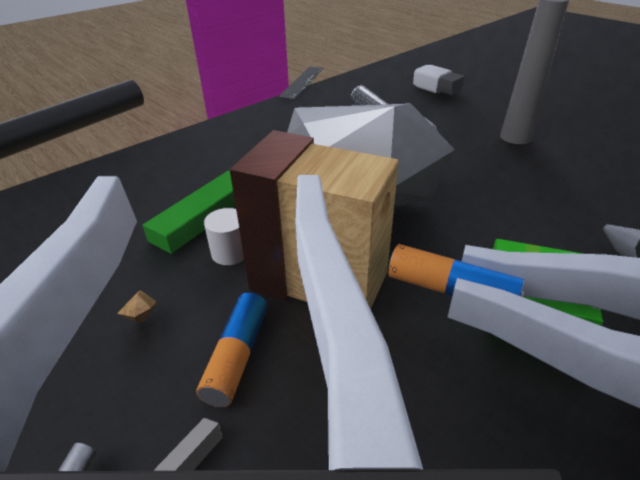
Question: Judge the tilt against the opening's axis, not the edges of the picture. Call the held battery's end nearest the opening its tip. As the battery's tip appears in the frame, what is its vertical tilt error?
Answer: Tip tilted up

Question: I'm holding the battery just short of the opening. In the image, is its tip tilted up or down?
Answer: Up

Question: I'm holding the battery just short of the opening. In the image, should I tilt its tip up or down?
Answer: Down

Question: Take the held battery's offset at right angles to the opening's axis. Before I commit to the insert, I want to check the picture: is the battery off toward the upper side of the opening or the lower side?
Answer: It's off toward the lower side in the picture.

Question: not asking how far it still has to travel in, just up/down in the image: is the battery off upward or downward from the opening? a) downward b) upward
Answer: a

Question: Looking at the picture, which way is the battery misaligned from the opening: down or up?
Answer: Down
